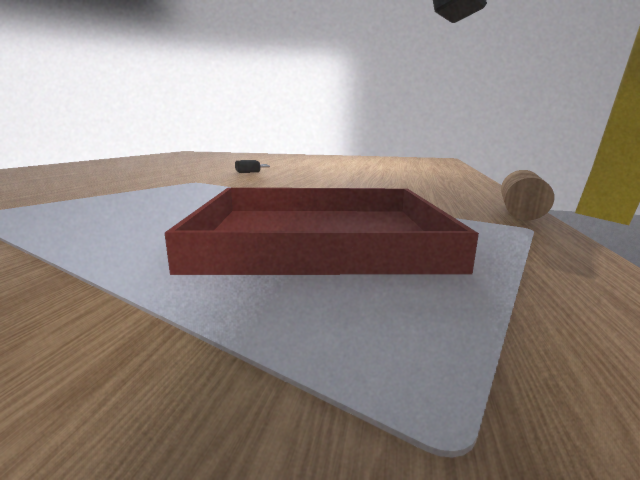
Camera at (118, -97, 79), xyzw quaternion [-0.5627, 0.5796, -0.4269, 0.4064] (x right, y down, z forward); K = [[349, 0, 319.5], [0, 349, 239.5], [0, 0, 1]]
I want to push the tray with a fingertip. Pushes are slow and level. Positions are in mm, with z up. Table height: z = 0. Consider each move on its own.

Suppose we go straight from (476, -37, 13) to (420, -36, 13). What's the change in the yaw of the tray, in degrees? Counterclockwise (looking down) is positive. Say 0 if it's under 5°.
15

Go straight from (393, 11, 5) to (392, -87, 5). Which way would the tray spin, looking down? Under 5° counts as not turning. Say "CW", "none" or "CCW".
CW
